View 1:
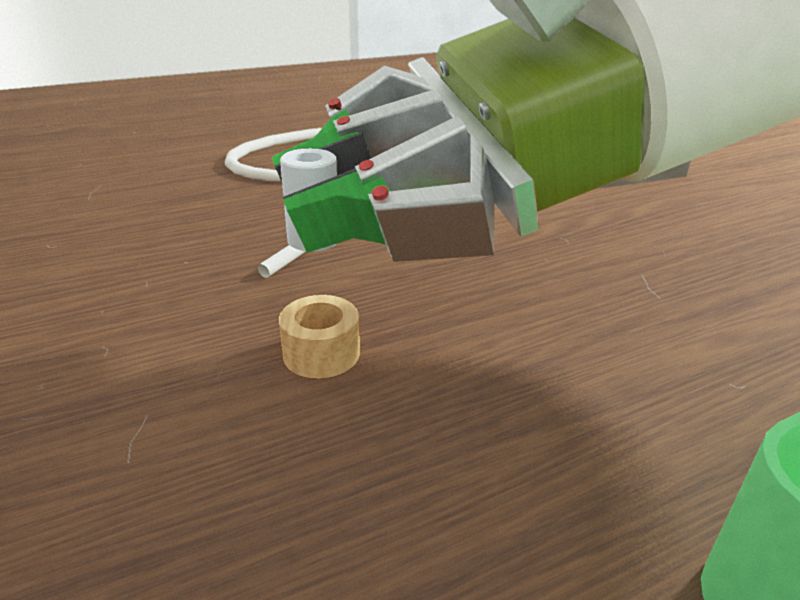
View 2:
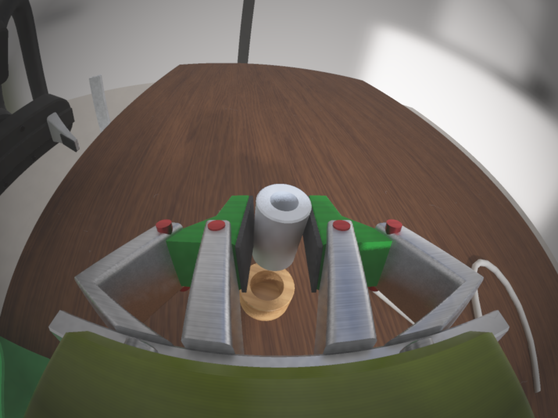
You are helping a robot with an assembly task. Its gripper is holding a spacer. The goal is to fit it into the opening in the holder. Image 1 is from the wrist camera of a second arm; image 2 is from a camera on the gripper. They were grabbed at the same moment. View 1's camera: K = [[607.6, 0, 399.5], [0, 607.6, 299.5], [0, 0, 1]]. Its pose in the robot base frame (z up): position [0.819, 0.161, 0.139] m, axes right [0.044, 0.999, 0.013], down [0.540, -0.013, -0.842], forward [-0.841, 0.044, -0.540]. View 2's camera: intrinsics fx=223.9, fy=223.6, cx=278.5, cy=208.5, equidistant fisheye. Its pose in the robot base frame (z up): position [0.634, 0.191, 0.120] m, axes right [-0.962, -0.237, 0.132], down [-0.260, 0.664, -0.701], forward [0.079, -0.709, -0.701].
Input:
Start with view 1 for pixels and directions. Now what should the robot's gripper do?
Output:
It's lined up and straight, so slide it straight in.
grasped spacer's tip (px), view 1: [313, 239]
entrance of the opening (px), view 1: [318, 315]
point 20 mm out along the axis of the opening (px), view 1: [315, 266]
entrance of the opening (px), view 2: [267, 285]
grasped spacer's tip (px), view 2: [273, 252]
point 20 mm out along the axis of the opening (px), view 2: [271, 265]
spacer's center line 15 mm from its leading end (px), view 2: [278, 228]
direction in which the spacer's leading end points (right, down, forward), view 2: [-0.13, 0.70, 0.71]
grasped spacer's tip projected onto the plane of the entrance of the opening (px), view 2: [266, 285]
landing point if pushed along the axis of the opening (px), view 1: [319, 315]
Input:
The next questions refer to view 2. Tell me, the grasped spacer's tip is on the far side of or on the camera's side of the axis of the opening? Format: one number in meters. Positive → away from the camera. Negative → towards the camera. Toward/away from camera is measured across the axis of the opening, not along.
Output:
0.0000
